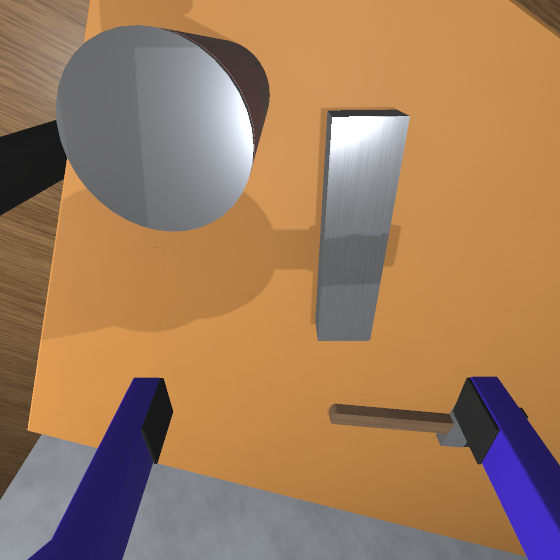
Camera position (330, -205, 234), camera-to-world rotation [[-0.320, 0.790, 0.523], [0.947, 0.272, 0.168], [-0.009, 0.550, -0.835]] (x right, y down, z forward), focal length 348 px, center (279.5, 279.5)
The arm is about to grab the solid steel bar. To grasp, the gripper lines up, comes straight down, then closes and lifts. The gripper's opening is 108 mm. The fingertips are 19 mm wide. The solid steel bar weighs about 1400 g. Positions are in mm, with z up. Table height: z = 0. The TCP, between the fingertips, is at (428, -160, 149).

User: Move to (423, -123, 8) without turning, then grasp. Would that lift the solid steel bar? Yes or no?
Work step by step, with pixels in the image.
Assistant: Open fingertips: (275, 240) and (425, 239)
Their height above the table: 8 mm
Way in: clear.
The fingers overlap it by 17 mm from their tips.
Width at the pads: 42 mm
Once gripped, the pads press on it head-on.
Weight: about 1400 g
Center of mass: (351, 241), 1 mm horizontally from the middle of where it's gripped
The pads can hold that.
Answer: Yes
